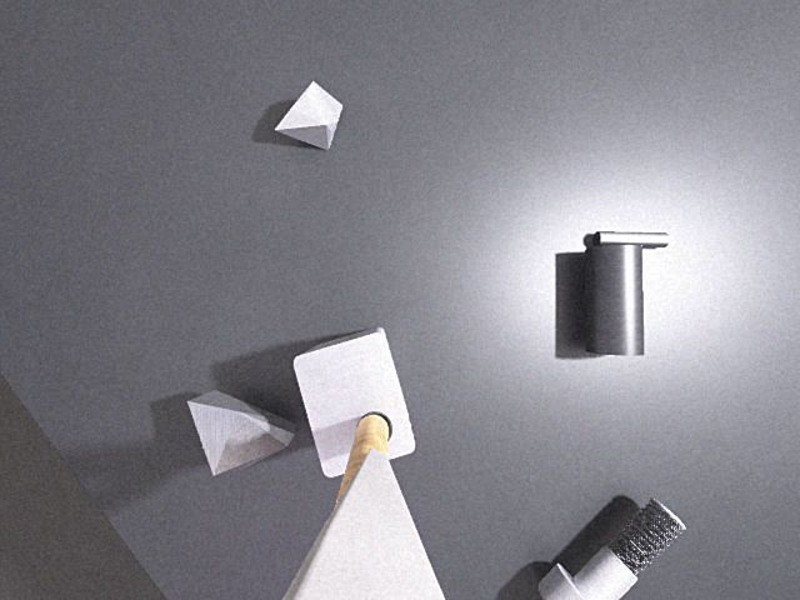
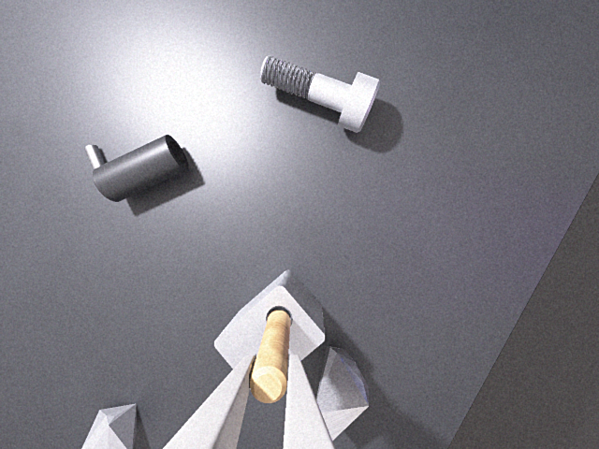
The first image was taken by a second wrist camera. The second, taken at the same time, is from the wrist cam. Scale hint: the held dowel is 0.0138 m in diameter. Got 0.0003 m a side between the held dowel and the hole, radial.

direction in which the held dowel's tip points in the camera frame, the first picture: [0.00, 0.00, 1.00]
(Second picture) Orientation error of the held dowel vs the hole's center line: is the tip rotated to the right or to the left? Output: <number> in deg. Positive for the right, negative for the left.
-3
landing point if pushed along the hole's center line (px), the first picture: [373, 428]
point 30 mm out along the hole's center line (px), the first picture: [373, 454]
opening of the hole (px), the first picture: [374, 429]
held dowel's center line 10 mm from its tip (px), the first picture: [371, 437]
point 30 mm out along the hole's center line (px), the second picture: [271, 339]
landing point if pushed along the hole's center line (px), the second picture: [279, 320]
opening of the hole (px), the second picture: [279, 319]
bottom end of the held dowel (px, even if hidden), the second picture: [279, 320]
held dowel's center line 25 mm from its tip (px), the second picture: [276, 338]
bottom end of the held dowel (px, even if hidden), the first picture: [373, 428]
